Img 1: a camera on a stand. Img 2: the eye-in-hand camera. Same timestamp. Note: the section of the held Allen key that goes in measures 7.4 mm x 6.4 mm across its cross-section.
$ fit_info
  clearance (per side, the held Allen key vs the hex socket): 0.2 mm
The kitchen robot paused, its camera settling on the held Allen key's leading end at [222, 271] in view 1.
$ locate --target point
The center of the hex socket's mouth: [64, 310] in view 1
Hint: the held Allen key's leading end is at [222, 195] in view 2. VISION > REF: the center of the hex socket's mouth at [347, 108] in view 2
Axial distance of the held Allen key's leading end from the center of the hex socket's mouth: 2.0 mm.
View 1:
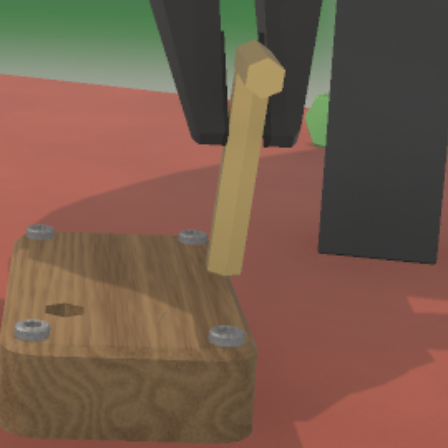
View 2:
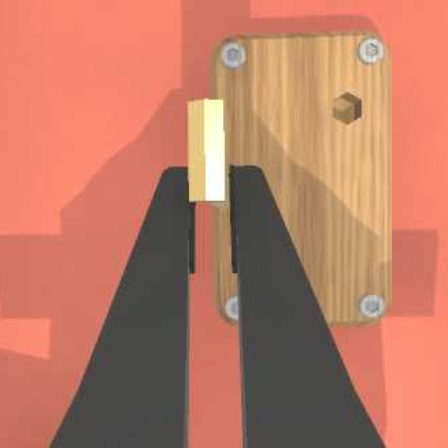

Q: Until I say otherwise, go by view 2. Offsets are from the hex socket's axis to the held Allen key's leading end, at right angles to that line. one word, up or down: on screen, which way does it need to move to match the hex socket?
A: up

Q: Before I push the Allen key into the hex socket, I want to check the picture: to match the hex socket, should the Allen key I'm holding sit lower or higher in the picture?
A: higher

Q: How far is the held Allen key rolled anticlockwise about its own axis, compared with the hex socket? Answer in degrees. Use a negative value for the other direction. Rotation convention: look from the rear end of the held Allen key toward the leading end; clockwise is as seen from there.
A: 0

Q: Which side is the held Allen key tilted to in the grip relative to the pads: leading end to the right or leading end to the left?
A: right

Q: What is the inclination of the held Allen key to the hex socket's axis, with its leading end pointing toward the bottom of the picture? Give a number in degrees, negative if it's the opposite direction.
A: 3

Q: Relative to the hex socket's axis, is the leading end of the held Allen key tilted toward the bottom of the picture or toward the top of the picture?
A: down

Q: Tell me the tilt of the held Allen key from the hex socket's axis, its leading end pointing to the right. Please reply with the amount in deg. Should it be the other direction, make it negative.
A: 5

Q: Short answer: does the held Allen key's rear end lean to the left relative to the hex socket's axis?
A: yes
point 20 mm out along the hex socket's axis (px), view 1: [68, 200]
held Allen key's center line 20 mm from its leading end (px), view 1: [237, 171]
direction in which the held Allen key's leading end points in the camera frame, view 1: [-0.12, 0.96, 0.24]
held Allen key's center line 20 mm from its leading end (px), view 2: [216, 189]
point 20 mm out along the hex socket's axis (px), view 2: [365, 96]
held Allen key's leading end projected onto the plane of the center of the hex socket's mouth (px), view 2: [222, 195]
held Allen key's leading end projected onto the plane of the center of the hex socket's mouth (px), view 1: [222, 280]

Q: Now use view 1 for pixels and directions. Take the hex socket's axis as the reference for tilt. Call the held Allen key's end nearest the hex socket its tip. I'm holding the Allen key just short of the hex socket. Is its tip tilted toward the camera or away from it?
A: Away from the camera.
